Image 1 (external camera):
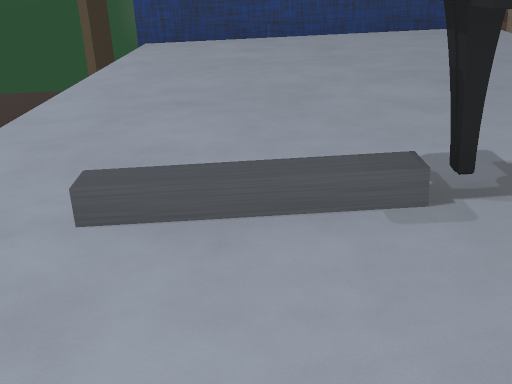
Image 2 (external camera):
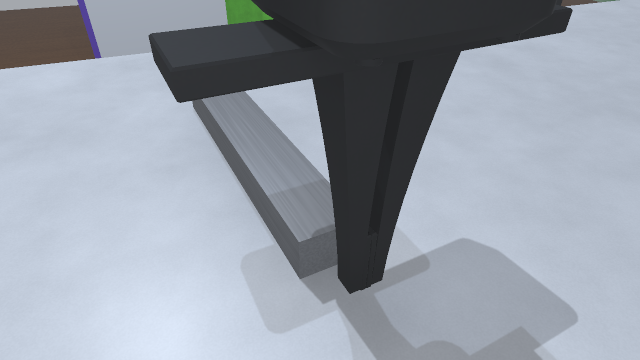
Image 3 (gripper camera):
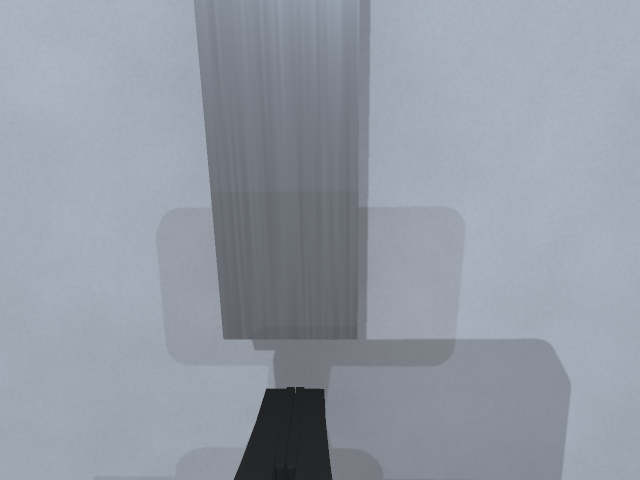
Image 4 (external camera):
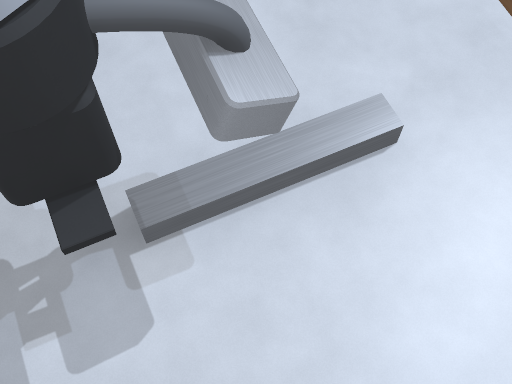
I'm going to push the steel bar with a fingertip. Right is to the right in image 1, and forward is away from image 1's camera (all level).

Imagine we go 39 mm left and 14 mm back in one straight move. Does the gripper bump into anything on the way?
Yes
